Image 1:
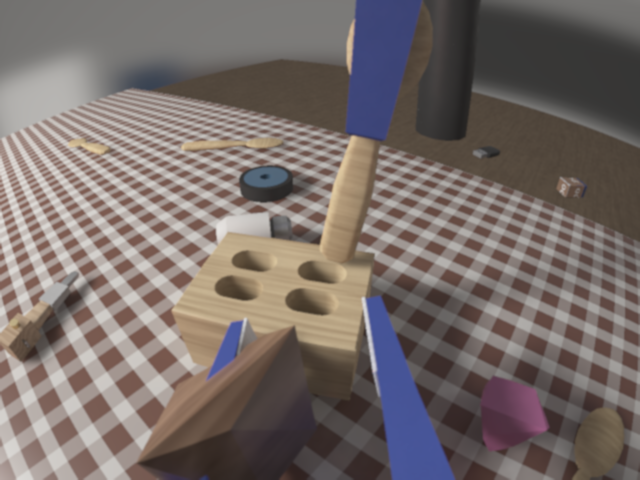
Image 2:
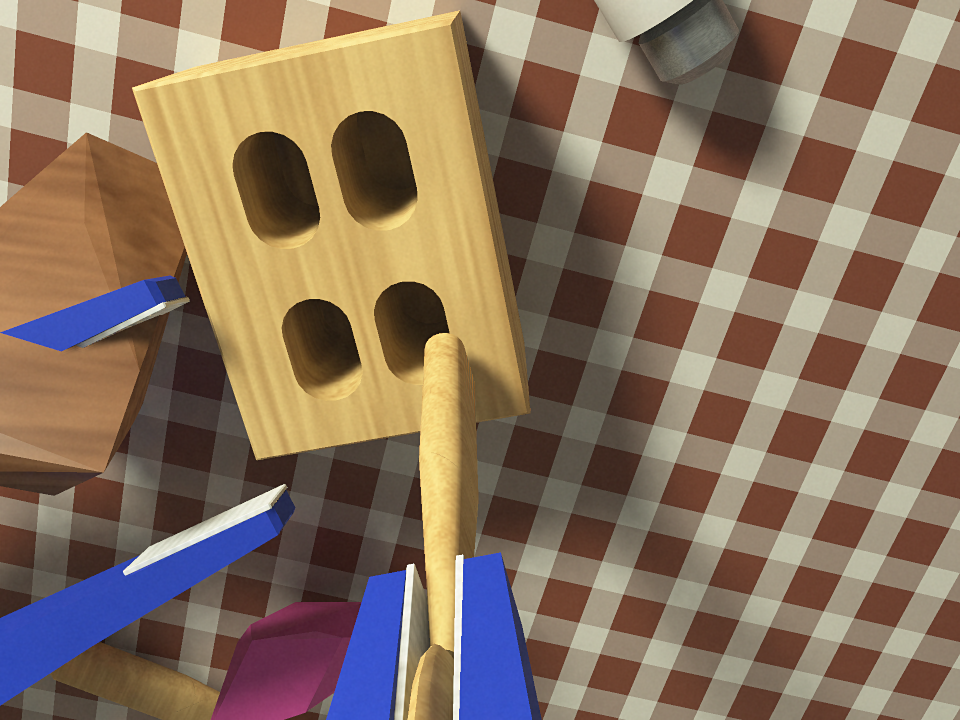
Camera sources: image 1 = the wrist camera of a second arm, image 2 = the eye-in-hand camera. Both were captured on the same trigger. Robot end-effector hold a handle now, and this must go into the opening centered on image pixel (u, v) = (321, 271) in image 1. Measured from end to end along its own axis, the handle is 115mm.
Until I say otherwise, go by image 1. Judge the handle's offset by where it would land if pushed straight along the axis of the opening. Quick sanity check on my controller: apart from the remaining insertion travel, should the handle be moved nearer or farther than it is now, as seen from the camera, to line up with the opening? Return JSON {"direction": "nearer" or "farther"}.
{"direction": "nearer"}

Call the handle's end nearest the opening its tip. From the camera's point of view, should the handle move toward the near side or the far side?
Toward the near side.

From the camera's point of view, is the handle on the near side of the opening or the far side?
The far side.

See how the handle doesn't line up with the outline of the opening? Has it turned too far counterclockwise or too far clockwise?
counterclockwise

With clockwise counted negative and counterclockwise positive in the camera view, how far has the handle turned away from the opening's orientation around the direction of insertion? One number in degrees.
+2°

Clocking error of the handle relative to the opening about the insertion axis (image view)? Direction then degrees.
CCW 2 deg

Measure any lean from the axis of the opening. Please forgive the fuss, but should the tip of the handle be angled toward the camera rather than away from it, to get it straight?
Yes

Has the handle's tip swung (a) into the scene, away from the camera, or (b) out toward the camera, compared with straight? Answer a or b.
a

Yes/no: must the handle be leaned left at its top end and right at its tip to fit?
yes

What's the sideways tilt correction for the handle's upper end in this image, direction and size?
Left, 10°

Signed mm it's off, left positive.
-5.8 mm
